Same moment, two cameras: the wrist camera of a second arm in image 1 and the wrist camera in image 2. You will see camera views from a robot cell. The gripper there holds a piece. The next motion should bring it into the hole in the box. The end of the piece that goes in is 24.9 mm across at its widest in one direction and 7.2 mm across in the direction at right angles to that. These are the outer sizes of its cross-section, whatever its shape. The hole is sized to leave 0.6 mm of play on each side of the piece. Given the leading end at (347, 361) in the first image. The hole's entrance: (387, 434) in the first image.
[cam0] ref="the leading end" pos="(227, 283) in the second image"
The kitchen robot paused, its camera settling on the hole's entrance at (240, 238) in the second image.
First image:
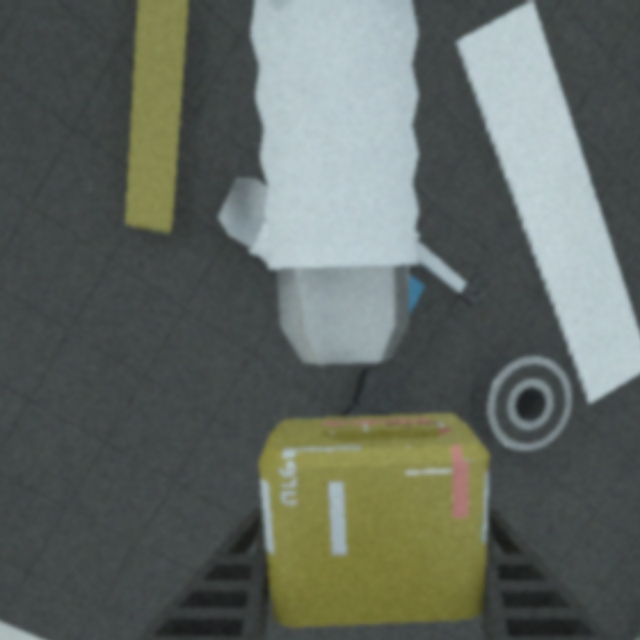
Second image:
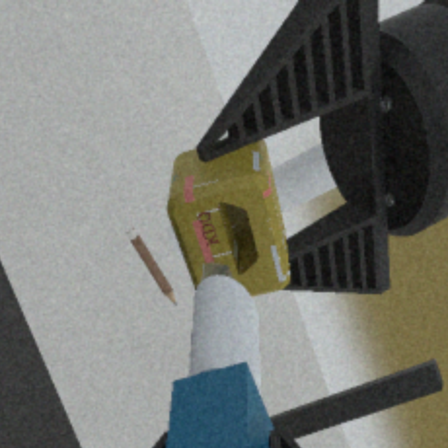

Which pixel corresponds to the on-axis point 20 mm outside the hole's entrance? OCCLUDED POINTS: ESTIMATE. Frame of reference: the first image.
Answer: (385, 325)

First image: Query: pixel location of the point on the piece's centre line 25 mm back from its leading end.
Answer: (342, 218)

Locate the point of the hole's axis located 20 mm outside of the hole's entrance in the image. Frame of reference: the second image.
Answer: (240, 271)

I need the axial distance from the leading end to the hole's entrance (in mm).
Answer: 13 mm

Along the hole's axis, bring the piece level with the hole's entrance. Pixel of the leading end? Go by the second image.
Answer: (227, 261)

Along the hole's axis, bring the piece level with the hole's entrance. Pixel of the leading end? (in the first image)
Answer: (350, 428)

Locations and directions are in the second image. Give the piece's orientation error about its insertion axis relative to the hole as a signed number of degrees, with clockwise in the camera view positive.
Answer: -4°

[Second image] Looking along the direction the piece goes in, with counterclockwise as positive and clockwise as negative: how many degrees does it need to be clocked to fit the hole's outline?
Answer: -4°

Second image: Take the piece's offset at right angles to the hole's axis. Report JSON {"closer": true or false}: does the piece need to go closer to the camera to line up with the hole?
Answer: {"closer": true}

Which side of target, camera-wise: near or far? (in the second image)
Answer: Far.

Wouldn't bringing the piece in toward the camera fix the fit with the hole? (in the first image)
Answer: Yes
